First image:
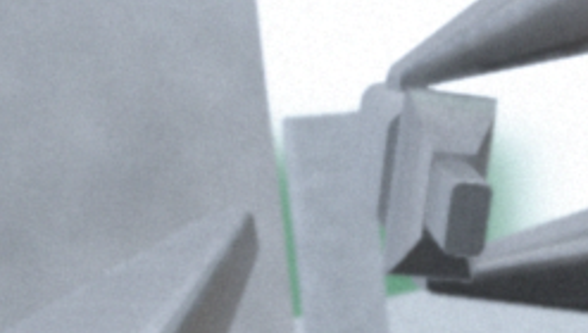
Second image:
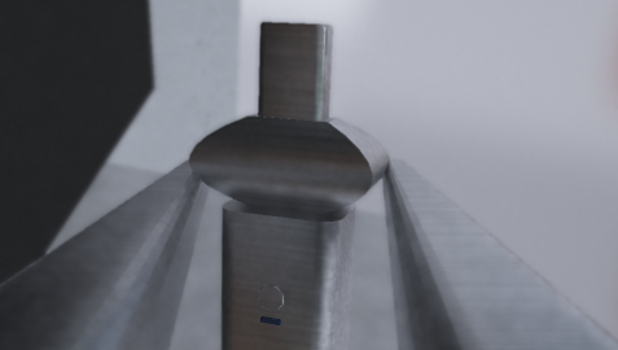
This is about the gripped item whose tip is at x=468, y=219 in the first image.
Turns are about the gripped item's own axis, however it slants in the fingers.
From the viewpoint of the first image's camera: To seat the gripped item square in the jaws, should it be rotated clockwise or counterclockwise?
Counterclockwise
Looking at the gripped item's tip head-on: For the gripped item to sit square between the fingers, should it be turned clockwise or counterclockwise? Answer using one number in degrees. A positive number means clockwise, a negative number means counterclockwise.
-15
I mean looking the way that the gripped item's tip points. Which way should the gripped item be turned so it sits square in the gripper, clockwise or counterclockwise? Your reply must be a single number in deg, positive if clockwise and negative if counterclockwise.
15
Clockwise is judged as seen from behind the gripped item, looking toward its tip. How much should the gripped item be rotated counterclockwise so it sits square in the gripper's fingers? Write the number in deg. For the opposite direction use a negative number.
-15
